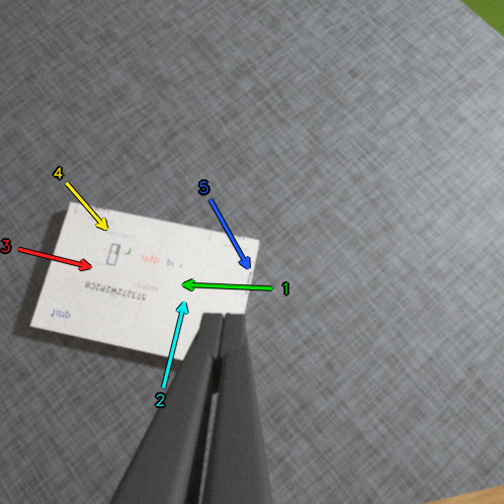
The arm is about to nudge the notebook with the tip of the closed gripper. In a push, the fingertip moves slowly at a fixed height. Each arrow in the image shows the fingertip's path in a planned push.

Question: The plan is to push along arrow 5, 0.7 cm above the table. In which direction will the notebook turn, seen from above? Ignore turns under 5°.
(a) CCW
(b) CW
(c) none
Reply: b
